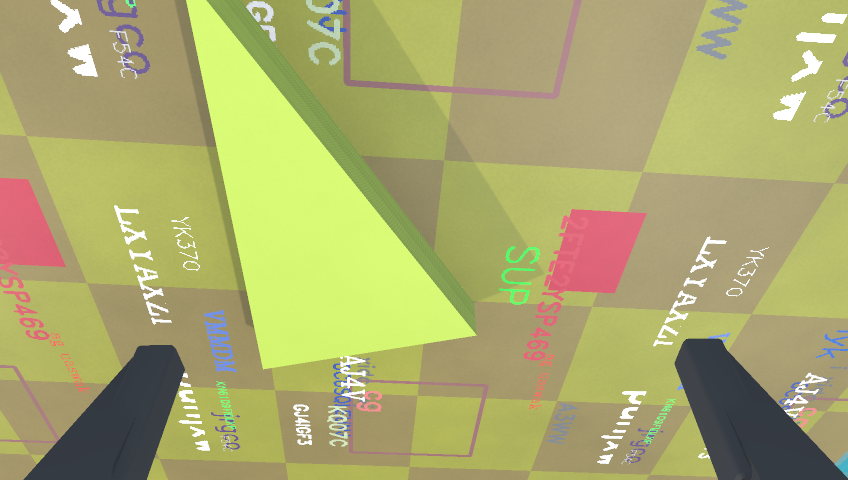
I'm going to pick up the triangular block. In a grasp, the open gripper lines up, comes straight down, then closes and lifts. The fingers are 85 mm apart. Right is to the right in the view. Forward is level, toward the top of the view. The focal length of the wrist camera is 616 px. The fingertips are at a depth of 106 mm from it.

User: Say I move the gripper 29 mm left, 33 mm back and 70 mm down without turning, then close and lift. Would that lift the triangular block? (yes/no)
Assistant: yes

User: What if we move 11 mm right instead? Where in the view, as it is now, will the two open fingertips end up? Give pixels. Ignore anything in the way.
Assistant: (242, 356) and (739, 350)

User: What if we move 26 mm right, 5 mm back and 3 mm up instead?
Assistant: (335, 388) and (827, 382)

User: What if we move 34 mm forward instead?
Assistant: (114, 198) and (747, 189)

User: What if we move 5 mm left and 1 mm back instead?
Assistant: (156, 361) and (649, 355)

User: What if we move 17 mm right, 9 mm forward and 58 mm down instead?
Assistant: (317, 132) and (682, 127)

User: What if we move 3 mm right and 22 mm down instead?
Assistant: (226, 269) and (656, 263)

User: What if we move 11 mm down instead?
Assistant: (198, 307) and (659, 301)
